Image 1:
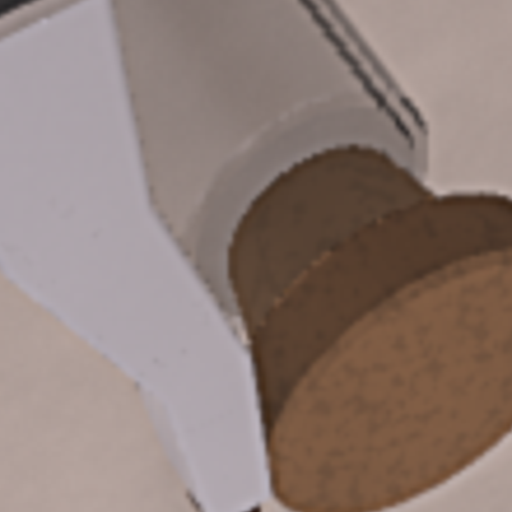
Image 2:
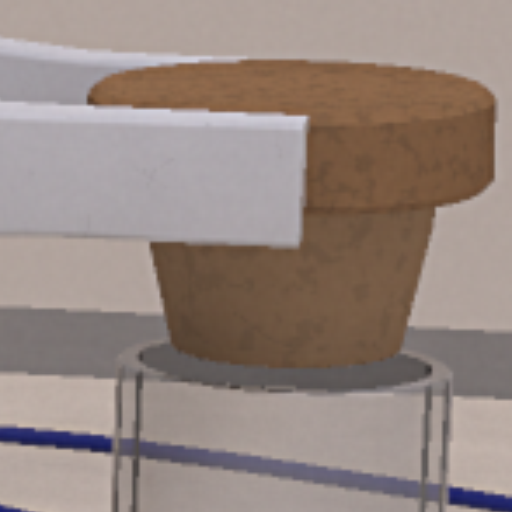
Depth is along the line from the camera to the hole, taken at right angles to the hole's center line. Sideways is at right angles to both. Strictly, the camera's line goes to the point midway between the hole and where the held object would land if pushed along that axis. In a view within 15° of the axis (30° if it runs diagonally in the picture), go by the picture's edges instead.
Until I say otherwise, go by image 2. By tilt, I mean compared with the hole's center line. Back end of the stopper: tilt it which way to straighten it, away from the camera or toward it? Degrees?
Away from the camera, 2°
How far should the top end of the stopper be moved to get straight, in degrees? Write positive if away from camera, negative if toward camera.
+2°
